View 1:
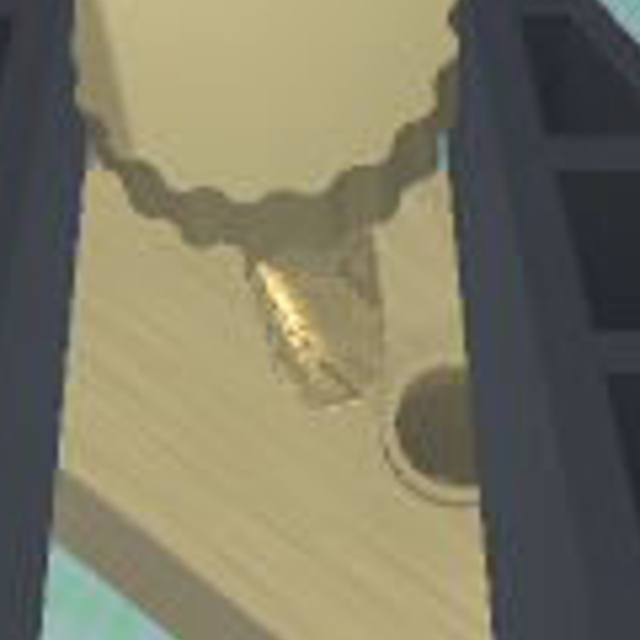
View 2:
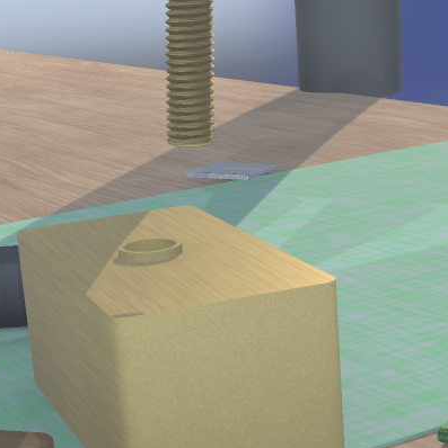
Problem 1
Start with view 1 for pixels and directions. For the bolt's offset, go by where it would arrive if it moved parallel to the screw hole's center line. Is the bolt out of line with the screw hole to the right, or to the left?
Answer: left
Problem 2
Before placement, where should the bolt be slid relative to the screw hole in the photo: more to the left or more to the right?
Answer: It should be slid more to the right.
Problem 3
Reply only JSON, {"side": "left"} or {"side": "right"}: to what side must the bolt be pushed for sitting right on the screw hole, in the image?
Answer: {"side": "right"}
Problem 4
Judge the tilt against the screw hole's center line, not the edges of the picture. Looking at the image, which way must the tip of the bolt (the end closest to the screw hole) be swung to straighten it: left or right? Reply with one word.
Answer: left
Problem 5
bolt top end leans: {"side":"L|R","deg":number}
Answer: {"side":"L","deg":5.4}
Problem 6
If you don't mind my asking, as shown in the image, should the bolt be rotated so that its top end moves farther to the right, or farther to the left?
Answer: Its top end should move 5.4° farther to the right.
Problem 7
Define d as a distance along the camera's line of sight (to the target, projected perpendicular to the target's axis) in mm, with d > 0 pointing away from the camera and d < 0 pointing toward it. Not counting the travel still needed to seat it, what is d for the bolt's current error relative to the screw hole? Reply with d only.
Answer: -3.1
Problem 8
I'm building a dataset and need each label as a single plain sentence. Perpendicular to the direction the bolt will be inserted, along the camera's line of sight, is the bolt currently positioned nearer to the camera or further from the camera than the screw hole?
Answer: It is positioned nearer to the camera.
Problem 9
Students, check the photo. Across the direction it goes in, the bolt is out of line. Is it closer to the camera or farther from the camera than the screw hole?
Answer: Closer
